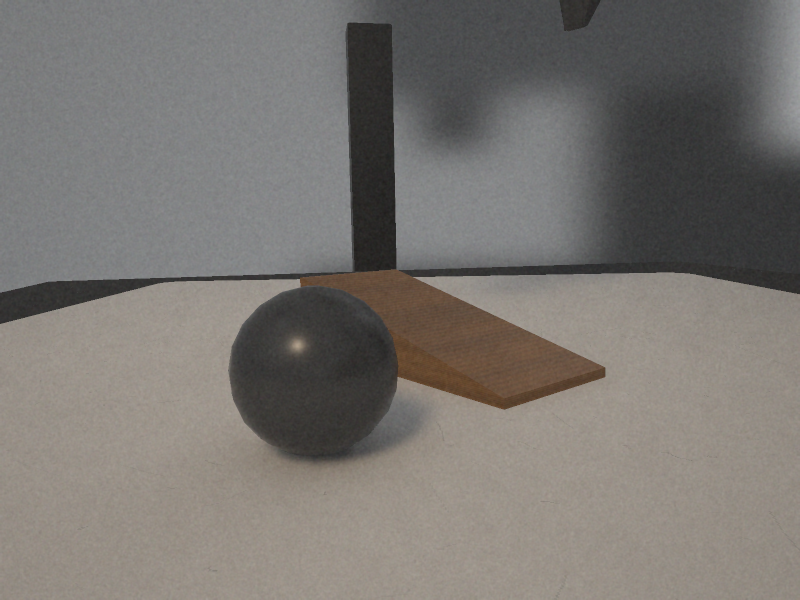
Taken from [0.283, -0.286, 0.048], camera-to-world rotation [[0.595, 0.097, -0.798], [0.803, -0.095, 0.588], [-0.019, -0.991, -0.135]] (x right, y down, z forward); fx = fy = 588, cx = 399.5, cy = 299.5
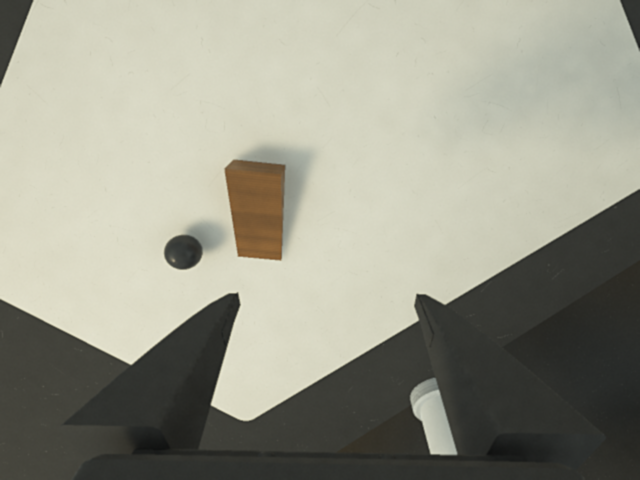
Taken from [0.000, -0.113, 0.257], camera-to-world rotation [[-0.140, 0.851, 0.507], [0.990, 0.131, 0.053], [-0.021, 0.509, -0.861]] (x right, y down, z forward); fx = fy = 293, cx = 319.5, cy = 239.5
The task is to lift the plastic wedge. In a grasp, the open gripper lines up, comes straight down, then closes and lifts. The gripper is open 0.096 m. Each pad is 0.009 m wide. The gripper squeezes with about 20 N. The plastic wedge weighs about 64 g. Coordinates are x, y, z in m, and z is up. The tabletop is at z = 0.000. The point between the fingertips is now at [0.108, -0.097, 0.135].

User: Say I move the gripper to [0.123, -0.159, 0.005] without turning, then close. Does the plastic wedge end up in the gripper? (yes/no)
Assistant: yes

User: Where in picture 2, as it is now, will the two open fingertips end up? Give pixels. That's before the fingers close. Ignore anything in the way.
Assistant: [209, 209] and [309, 209]
